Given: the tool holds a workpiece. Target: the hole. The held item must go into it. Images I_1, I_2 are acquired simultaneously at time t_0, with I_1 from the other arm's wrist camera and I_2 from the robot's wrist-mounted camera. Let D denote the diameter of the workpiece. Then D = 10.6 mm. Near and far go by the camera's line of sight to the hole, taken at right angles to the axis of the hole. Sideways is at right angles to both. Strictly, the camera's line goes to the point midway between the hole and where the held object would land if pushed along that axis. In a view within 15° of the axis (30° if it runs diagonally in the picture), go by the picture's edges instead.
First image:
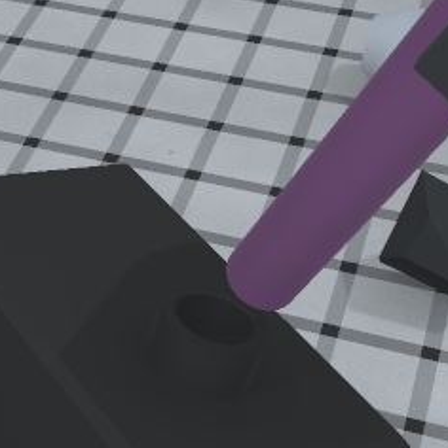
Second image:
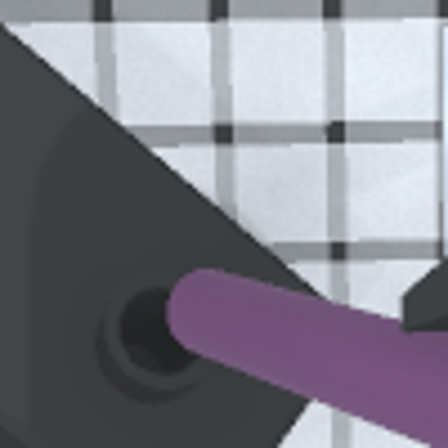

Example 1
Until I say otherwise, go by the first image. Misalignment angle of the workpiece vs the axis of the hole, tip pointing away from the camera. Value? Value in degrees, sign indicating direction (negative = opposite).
+24
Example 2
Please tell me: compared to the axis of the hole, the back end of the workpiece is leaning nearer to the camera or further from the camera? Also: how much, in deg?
Nearer, 24 degrees
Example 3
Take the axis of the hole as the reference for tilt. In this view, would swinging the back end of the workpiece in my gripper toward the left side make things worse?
No
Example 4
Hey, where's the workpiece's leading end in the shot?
[262, 276]
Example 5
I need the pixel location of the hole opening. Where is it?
[215, 317]
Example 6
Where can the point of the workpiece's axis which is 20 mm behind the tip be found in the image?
[326, 202]
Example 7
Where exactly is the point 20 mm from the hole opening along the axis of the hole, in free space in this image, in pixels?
[262, 200]
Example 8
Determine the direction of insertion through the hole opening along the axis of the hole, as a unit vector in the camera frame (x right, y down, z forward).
[-0.22, 0.78, 0.59]
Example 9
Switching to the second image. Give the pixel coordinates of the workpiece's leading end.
[204, 311]
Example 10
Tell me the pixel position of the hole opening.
[163, 330]
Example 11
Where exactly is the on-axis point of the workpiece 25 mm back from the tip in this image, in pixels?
[293, 341]
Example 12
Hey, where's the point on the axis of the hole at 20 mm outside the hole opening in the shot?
[194, 283]
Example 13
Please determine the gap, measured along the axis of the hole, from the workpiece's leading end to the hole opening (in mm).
9.1 mm
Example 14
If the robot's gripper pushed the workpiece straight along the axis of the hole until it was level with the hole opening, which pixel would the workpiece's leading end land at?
[190, 331]
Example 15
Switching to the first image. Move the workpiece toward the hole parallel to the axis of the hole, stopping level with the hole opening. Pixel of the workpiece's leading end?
[240, 327]
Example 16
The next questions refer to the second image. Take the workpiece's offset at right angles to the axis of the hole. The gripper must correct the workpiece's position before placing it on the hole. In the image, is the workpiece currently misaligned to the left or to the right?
To the right
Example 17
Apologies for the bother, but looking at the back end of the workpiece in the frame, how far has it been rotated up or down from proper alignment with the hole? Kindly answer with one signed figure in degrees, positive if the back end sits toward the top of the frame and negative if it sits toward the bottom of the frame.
-23°
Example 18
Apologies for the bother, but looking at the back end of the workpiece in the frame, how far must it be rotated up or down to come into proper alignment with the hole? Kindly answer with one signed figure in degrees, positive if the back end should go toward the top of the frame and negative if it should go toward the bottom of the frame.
+23°
